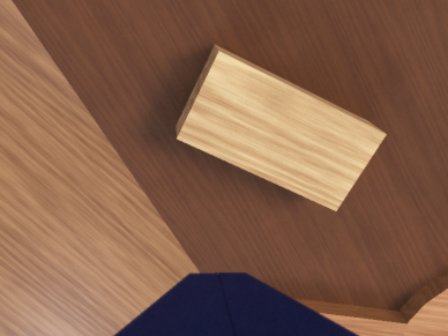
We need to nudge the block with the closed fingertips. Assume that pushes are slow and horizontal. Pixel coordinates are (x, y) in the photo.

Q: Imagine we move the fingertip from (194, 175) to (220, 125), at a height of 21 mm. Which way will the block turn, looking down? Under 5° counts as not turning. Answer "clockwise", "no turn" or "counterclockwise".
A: clockwise
